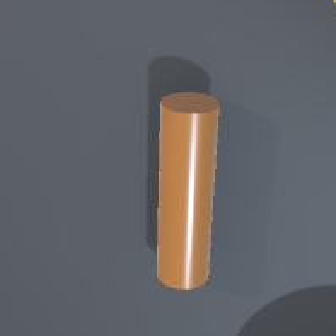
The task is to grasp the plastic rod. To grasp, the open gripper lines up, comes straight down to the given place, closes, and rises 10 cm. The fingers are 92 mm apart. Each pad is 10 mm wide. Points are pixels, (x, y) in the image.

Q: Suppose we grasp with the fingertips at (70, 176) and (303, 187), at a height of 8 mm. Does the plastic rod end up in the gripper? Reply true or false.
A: true
